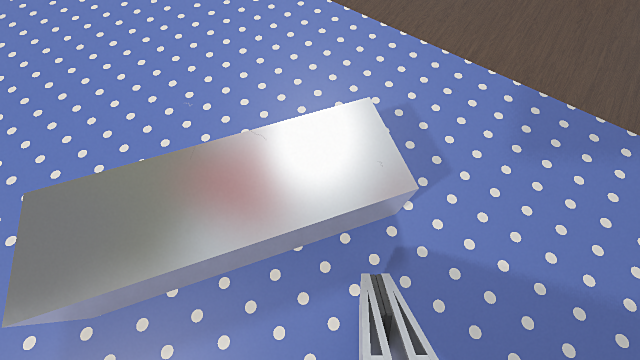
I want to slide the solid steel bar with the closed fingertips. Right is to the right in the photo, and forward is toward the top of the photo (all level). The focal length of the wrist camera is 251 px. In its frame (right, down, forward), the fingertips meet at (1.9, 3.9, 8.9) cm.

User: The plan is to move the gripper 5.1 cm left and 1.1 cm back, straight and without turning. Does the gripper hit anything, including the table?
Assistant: No.

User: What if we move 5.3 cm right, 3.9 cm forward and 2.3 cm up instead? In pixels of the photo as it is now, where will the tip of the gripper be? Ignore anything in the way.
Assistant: (536, 161)

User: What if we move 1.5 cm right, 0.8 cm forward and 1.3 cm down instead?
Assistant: (402, 268)

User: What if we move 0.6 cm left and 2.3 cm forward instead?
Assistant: (353, 227)
